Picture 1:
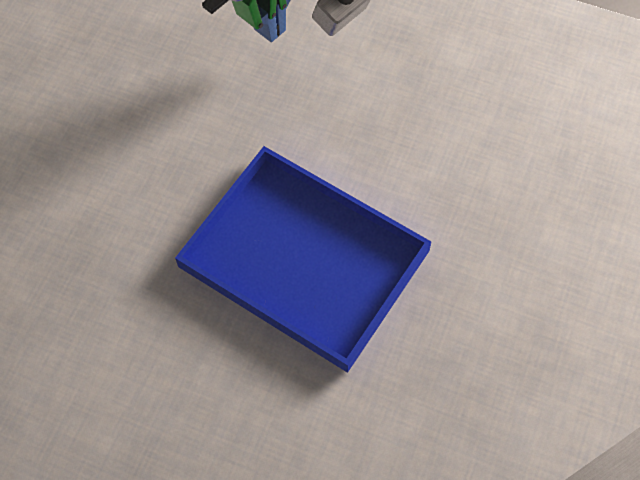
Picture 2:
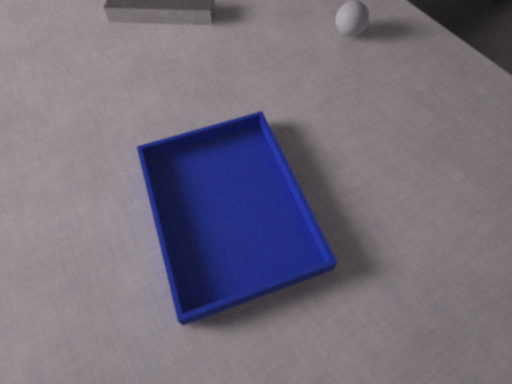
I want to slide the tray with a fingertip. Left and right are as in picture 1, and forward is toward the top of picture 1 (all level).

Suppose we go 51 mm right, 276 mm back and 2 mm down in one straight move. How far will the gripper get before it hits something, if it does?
All the way
